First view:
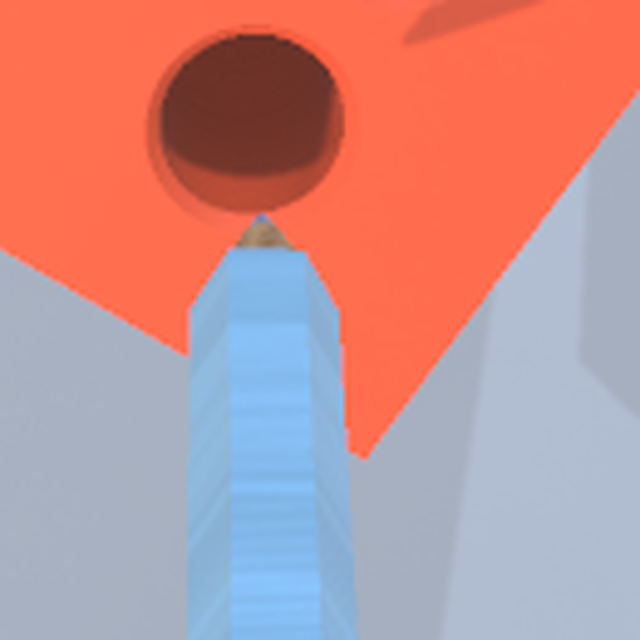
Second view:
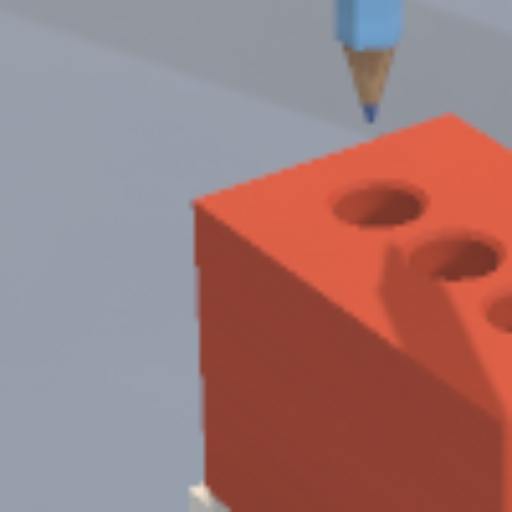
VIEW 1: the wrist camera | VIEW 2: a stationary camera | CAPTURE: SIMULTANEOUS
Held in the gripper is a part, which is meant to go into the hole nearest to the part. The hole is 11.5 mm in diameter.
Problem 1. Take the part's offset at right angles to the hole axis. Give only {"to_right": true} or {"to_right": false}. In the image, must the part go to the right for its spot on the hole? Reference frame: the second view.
{"to_right": true}

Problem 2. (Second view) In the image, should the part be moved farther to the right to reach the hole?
Yes

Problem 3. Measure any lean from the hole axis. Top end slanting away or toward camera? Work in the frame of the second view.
away
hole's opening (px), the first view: (252, 131)
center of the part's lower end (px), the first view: (262, 220)
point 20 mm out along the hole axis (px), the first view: (269, 270)
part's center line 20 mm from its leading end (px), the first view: (266, 378)
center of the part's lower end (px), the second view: (370, 122)
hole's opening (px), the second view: (377, 202)
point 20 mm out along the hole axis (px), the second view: (375, 62)
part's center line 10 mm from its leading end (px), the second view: (369, 50)
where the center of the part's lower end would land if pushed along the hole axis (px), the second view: (372, 201)
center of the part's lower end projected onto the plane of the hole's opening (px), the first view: (253, 143)

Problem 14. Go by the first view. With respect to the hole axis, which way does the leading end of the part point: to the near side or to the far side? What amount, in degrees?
0 deg
